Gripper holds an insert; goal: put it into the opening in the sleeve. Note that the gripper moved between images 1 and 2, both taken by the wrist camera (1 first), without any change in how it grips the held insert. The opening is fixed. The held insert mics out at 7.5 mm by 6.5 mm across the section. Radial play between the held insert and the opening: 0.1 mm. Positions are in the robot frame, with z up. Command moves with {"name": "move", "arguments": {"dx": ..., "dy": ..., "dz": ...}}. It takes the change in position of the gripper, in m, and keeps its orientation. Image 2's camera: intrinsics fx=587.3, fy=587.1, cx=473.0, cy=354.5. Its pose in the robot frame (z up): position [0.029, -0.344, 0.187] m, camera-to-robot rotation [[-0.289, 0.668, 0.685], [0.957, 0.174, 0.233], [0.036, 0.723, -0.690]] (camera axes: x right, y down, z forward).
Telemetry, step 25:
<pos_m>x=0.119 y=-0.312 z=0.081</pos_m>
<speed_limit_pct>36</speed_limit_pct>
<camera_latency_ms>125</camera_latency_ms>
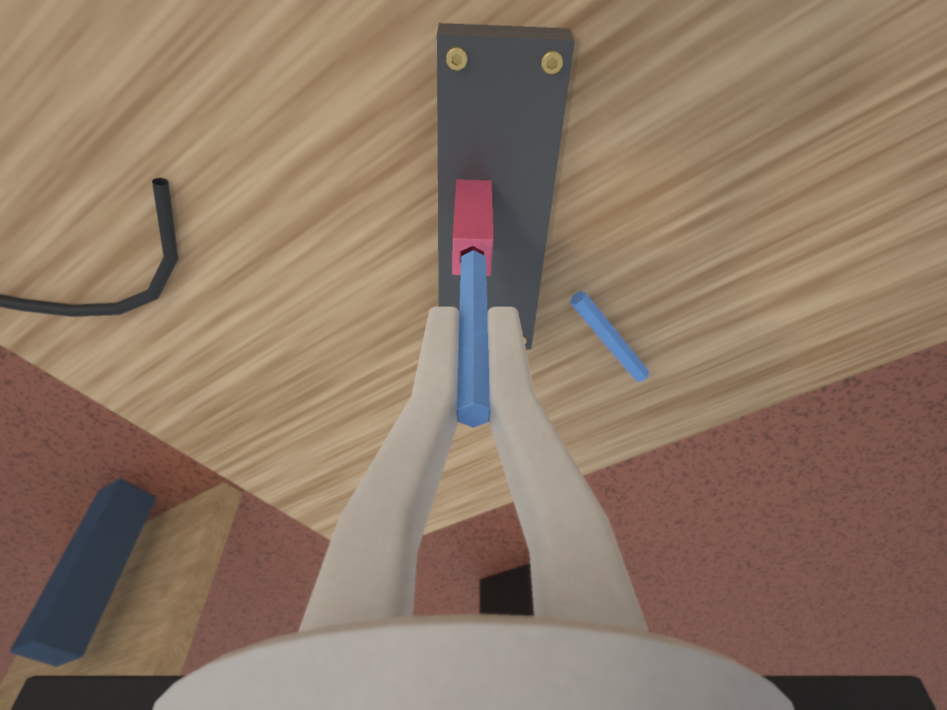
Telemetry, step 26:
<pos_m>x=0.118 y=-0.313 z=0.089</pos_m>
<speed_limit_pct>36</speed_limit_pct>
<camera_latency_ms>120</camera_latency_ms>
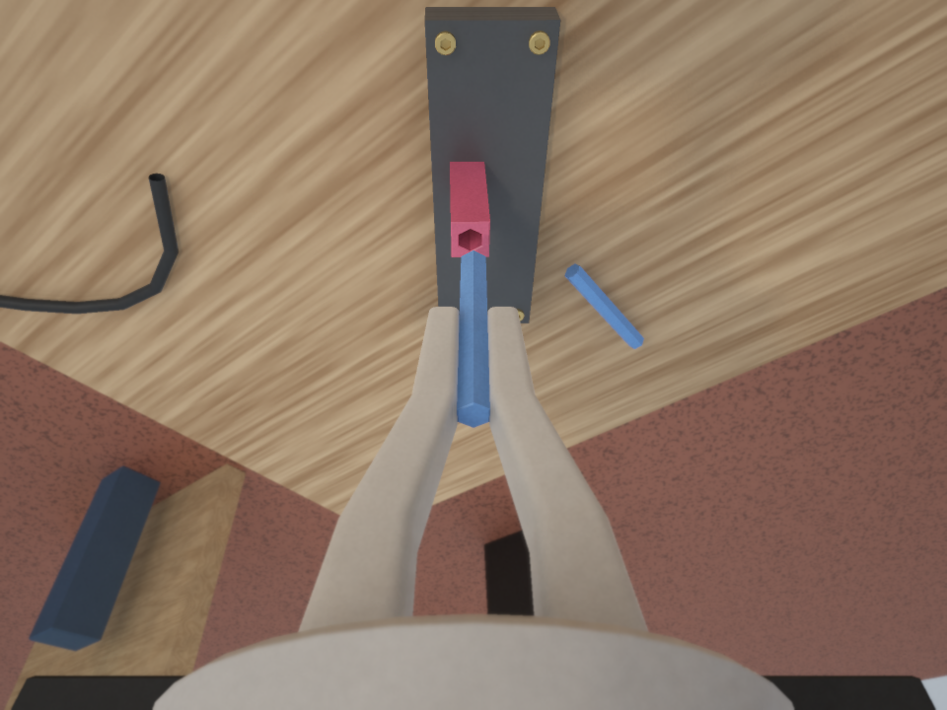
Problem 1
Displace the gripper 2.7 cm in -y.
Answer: {"name": "move", "arguments": {"dx": 0.000, "dy": -0.027, "dz": 0.000}}

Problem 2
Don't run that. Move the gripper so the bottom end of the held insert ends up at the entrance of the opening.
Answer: {"name": "move", "arguments": {"dx": 0.005, "dy": 0.001, "dz": -0.016}}
